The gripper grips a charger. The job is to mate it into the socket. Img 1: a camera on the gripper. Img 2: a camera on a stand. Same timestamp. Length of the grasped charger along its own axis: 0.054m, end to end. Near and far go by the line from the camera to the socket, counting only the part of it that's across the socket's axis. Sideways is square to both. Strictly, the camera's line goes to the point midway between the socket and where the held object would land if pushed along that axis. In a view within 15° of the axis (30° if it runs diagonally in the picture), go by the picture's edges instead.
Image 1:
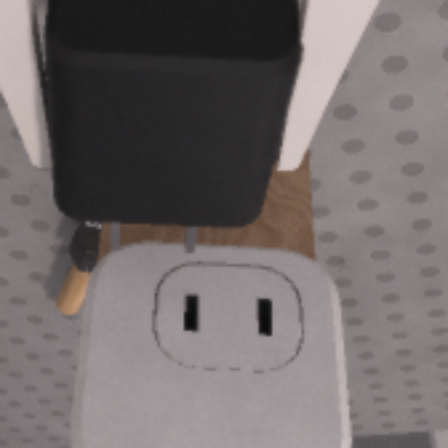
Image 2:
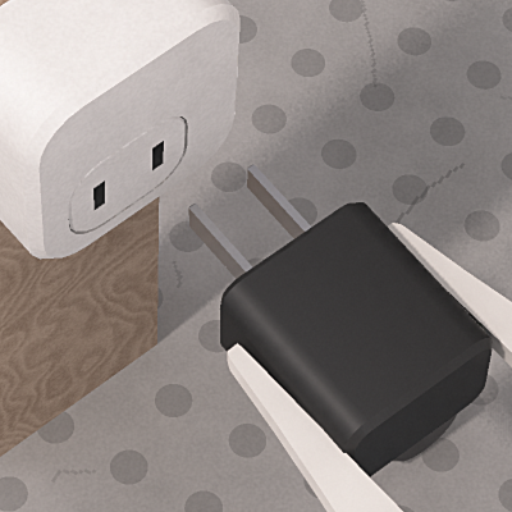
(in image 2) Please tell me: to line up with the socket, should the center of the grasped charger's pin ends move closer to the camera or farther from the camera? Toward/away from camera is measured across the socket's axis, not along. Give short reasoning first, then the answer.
Image 2: tip at [220, 193], socket at [128, 175]
Image 1: tip at [152, 237], socket at [228, 314]
Let g be the gap along the axis, d the offset away from image 2's camera, and s the offset to the right in image 2
s ≈ 9.2 mm
In image 2 it looks 13.2 mm out along the axis: 0.91 g + 0.41 d = 13.2
In image 1 it looks 10.5 mm out along the axis: 0.48 g + 0.75 d - 0.45 s = 10.5
Solving: g = 8.0 mm, d = 14.4 mm
So: Closer
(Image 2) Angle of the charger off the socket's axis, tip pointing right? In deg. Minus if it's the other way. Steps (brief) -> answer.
Tip at [220, 193]
50 mm back along its center line: [406, 401]
If it were straight, that would be at [415, 395]
The difference has a component of 10.0 px left
At about 6.08 px/mm, that's 10.0 / 6.08 = 1.6 mm
Its rear end leans asin(1.6 / 50) = 2° that way, so its tip points right
So: +2
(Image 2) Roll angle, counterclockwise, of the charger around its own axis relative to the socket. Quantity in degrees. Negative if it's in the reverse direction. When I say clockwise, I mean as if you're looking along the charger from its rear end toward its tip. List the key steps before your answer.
Across its tip, its midline runs from [187, 215] to [252, 172]
Matched to the socket, that would run from [187, 214] to [252, 172]
So it's rolled about 2° counterclockwise
So: +2
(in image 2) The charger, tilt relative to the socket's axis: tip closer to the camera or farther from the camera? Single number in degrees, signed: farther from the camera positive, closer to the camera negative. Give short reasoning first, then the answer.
Tip at [220, 193]
50 mm back along its center line: [406, 401]
If it were straight, that would be at [415, 395]
The difference has a component of 1.3 px closer to the camera
At about 1.75 px/mm, that's 1.3 / 1.75 = 0.7 mm
Its rear end leans asin(0.7 / 50) = 1° that way, so its tip points farther from the camera
So: +1
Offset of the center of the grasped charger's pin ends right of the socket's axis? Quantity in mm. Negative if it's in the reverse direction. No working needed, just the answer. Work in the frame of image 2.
+9.2
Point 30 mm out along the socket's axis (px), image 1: [245, 216]
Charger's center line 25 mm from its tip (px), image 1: [161, 146]
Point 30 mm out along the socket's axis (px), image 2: [243, 296]
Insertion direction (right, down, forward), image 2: [-0.64, -0.65, 0.41]
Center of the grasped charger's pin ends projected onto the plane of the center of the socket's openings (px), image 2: [190, 163]
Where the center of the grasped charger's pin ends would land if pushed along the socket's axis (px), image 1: [151, 261]
